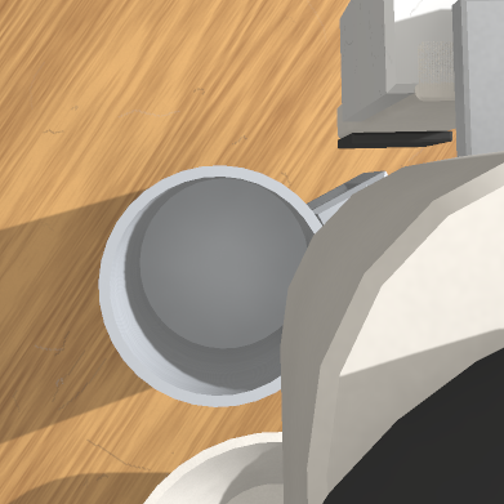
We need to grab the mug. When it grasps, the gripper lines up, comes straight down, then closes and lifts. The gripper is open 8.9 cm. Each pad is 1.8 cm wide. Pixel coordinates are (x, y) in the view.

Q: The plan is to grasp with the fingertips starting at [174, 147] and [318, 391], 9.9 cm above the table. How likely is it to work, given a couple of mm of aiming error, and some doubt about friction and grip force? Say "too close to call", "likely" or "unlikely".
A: too close to call
